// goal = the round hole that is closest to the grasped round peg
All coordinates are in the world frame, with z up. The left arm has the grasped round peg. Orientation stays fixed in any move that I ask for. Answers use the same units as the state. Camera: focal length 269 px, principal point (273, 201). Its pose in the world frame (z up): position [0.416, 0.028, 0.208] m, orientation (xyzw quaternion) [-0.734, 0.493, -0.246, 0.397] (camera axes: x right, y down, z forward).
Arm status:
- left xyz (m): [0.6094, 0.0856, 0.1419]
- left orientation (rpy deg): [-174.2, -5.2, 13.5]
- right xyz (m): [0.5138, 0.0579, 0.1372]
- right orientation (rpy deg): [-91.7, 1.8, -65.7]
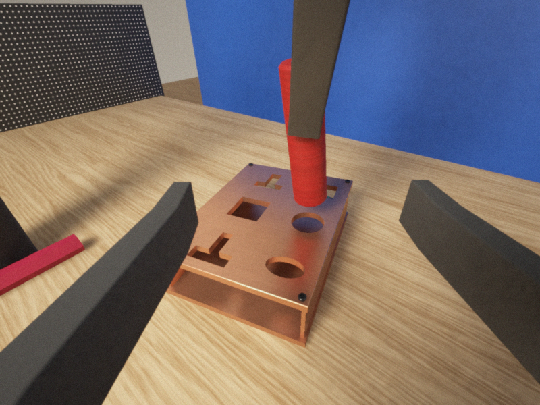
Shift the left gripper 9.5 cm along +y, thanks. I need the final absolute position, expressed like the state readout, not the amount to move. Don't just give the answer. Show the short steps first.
Now at [0.6094, 0.0856, 0.1419]
Move by [0.0000, 0.0950, 0.0000]
x: 0.6094 + 0.0000 = 0.6094
y: 0.0856 + 0.0950 = 0.1806
z: 0.1419 + 0.0000 = 0.1419
Answer: [0.6094, 0.1806, 0.1419]
